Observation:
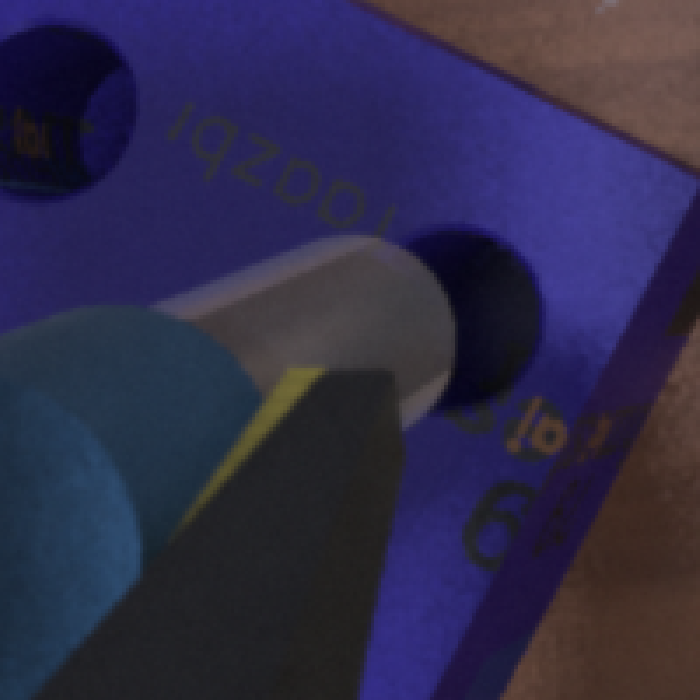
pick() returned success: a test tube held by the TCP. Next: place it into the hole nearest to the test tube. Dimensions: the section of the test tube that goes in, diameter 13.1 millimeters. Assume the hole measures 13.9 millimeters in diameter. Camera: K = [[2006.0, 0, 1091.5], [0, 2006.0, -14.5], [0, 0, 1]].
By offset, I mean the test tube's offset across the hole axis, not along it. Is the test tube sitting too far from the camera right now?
No

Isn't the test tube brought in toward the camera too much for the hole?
Yes

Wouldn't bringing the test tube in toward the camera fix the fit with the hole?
No

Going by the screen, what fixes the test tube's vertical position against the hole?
Bring it higher

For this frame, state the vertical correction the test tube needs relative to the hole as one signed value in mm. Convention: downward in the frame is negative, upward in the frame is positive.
+1.0 mm

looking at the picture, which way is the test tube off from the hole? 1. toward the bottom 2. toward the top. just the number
1

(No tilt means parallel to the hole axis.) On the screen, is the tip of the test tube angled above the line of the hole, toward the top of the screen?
Yes
